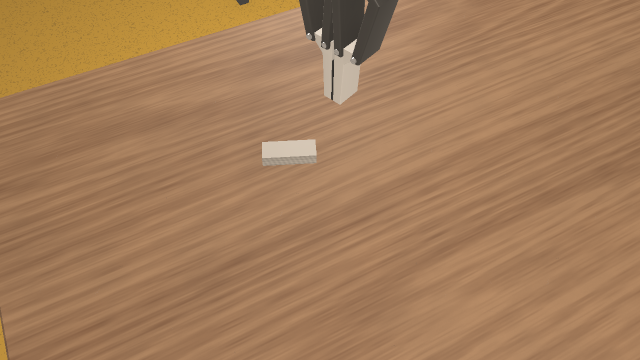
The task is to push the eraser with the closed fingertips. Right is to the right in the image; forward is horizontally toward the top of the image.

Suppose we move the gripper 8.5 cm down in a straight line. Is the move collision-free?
Yes.
